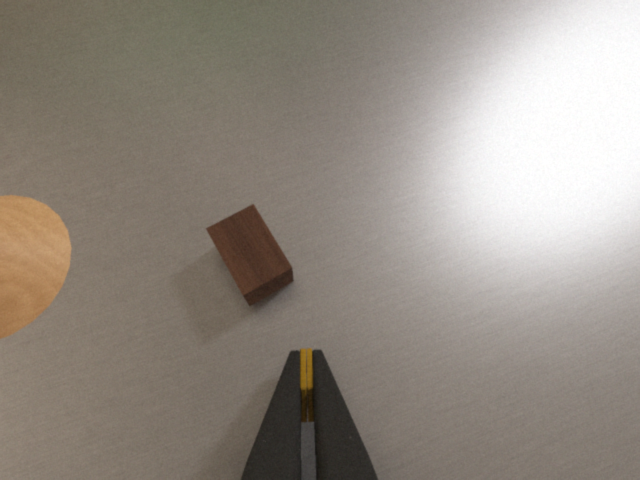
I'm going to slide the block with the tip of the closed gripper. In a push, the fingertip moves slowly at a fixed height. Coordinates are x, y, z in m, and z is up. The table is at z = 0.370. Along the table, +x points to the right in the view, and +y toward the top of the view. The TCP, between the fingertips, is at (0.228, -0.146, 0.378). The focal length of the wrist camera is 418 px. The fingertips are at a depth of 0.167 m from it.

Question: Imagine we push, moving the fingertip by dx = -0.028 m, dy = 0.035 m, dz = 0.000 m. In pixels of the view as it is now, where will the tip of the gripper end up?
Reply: (240, 278)

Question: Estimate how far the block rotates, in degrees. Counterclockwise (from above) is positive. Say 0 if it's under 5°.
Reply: -32
